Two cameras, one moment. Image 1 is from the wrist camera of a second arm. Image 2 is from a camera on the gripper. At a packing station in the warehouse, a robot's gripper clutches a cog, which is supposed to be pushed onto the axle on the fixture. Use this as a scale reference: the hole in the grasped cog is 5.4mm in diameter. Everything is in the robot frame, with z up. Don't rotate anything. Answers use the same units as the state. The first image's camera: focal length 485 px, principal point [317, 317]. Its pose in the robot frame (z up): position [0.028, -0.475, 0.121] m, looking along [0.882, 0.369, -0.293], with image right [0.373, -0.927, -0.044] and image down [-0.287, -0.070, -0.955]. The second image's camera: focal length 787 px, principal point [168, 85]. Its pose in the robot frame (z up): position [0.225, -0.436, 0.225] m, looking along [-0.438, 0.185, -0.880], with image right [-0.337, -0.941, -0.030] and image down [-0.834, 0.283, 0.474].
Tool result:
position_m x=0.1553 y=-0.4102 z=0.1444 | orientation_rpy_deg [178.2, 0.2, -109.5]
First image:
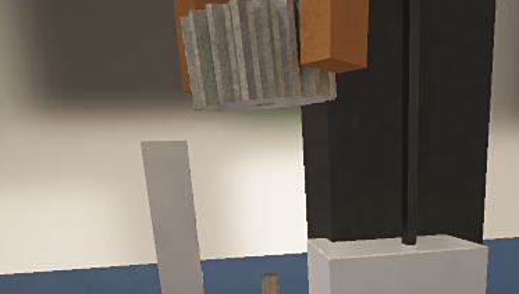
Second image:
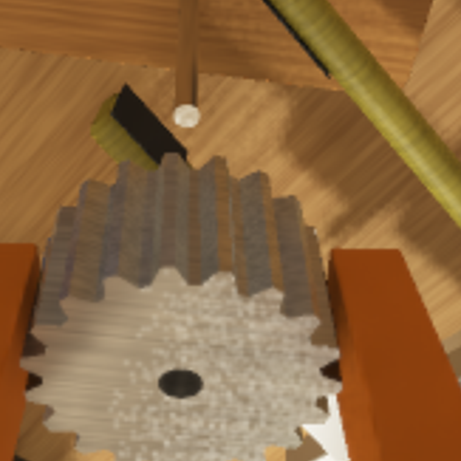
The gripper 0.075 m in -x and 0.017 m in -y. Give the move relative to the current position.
x=-0.0750 y=-0.0170 z=0.0000
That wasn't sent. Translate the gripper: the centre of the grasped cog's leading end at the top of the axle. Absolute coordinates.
x=0.1519 y=-0.4092 z=0.0981
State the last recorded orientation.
[178.2, 0.2, -109.5]
